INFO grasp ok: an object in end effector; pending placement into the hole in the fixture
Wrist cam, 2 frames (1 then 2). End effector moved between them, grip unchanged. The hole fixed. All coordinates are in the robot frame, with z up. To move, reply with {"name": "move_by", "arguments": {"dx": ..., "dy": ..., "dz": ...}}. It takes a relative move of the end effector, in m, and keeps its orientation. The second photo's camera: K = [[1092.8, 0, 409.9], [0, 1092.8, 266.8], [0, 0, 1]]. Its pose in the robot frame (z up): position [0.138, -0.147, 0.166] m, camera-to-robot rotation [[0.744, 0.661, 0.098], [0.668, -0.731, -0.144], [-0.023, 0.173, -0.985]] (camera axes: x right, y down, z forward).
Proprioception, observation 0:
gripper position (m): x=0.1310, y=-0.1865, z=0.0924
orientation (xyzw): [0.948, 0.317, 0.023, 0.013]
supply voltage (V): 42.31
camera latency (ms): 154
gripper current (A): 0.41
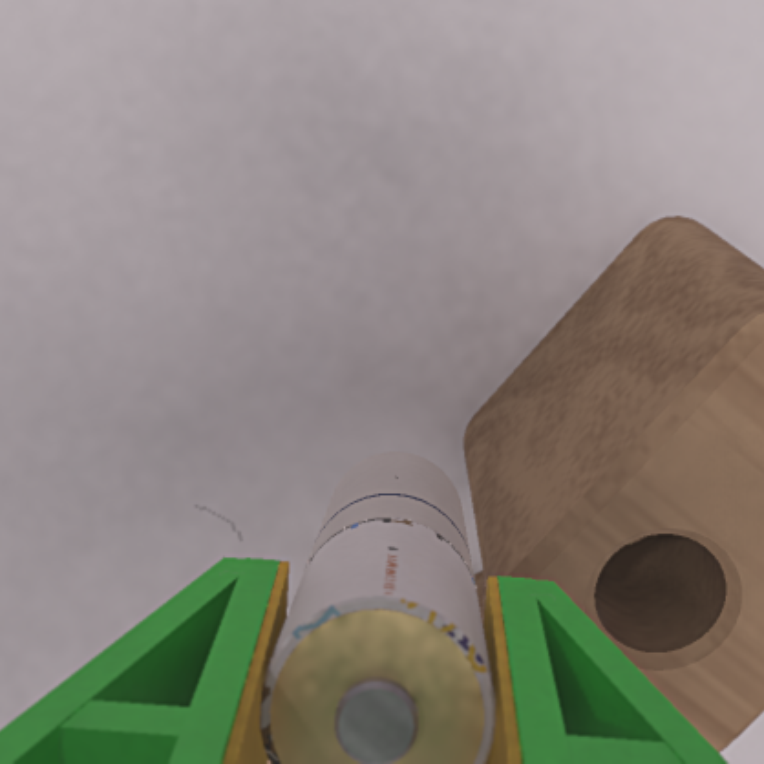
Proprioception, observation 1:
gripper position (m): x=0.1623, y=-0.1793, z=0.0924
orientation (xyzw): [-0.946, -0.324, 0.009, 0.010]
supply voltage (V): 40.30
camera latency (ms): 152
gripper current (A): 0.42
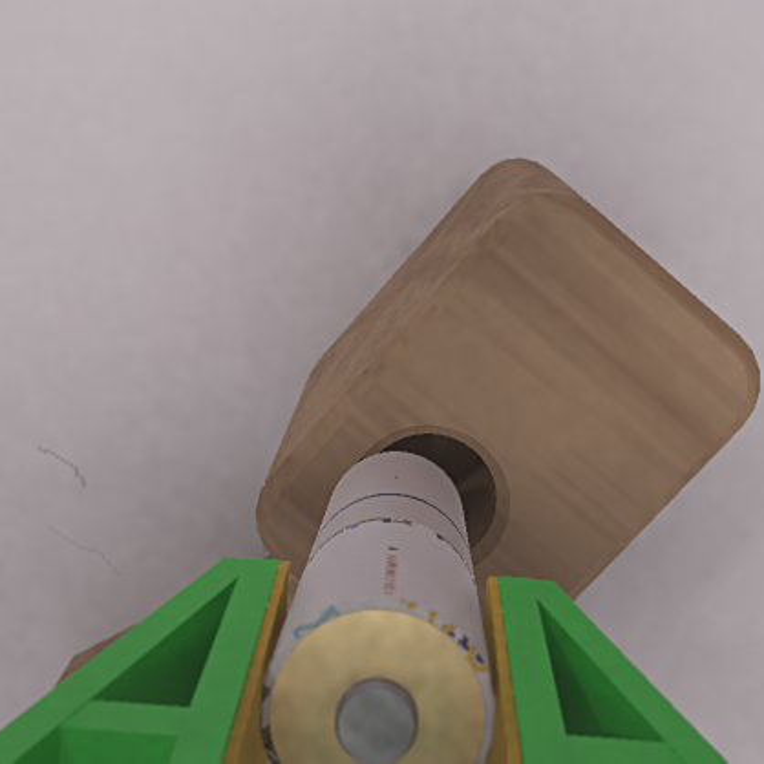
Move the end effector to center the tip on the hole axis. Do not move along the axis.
{"name": "move_by", "arguments": {"dx": 0.0027, "dy": 0.0021, "dz": 0.0000}}
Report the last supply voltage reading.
40.30 V
